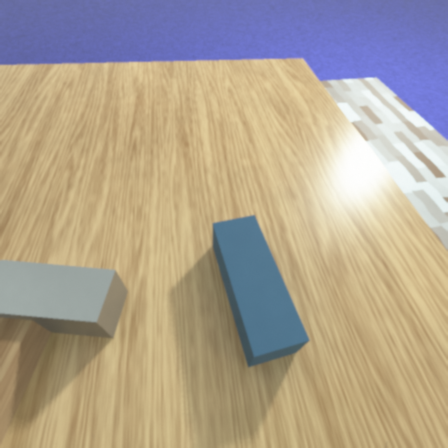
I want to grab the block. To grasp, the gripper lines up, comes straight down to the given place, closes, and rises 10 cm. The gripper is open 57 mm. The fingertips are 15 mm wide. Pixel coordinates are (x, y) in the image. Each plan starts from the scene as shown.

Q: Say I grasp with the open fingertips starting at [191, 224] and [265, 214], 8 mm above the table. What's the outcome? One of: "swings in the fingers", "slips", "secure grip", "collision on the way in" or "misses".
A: misses

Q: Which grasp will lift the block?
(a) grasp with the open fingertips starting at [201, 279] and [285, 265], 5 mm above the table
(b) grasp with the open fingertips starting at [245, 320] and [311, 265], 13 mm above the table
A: (a)

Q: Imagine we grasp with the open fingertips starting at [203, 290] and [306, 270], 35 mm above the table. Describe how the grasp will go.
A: The fingers miss it, and close on air.

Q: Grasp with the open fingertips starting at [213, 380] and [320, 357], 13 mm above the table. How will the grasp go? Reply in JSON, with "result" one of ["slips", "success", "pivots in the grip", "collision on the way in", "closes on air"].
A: {"result": "success"}

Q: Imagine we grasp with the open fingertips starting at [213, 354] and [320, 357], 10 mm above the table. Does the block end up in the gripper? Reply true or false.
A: true

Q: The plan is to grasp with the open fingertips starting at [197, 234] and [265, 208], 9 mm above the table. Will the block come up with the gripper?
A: No.

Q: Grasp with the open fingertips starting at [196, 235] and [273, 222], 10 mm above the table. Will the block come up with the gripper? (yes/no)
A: yes

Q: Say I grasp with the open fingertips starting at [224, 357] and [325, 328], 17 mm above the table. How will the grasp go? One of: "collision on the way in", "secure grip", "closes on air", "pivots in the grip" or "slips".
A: secure grip

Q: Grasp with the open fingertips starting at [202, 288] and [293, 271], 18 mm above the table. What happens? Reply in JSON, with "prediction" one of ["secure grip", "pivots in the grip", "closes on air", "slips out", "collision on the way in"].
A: {"prediction": "secure grip"}
